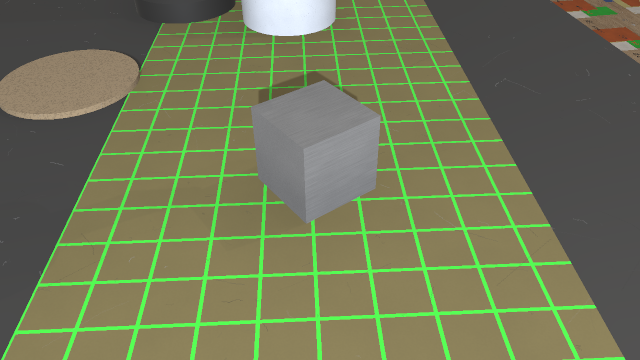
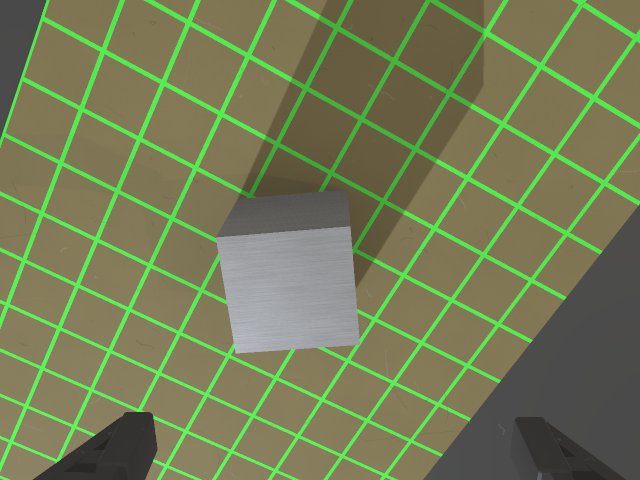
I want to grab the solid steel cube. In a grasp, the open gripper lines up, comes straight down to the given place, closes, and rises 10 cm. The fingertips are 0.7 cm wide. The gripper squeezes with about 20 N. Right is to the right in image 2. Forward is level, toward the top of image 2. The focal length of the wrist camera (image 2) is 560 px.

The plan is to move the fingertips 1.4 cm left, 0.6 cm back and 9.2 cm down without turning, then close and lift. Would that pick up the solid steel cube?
Yes.

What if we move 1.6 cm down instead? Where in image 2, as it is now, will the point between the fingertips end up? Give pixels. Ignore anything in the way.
(332, 386)
